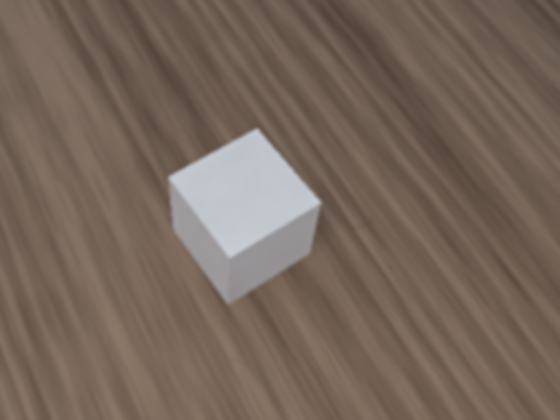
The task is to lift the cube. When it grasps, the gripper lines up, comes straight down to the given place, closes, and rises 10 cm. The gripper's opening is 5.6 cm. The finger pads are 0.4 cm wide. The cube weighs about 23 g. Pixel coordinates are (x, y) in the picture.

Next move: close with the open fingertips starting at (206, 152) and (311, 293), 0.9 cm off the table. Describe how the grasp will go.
It's held firmly, and lifts cleanly.
